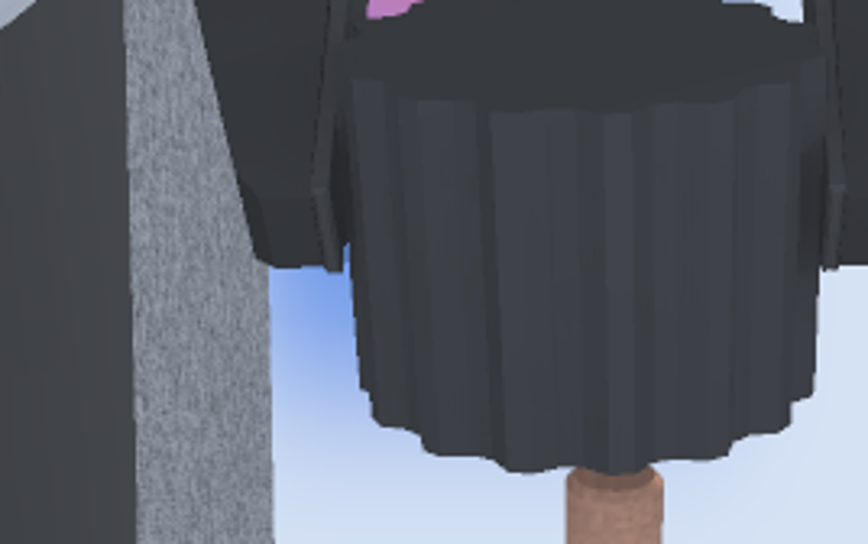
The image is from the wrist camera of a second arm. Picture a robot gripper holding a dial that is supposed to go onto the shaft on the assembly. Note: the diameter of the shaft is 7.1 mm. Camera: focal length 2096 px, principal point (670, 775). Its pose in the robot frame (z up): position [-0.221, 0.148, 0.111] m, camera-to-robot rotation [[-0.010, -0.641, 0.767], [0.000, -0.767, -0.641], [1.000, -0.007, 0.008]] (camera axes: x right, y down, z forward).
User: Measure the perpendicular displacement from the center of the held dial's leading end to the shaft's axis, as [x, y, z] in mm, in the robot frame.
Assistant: [-0.3, 0.0, 1.9]
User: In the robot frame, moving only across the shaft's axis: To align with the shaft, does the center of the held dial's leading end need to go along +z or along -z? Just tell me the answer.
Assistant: +z
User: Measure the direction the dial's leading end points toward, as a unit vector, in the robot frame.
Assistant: [-0.11, -0.99, 0.00]
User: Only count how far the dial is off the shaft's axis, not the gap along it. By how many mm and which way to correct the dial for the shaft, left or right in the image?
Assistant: 1.9 mm right
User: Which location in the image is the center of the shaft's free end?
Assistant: (614, 473)
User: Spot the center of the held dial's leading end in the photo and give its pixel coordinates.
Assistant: (588, 378)
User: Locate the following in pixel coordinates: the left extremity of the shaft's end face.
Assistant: (573, 473)
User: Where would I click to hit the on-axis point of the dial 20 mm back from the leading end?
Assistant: (581, 87)
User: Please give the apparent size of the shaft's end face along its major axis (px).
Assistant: 81 px
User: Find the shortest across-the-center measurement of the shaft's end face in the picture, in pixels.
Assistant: 35 px
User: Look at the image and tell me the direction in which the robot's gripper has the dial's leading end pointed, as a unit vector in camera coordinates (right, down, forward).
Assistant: [0.00, 0.83, 0.55]
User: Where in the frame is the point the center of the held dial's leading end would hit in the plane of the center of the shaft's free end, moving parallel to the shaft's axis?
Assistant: (588, 471)
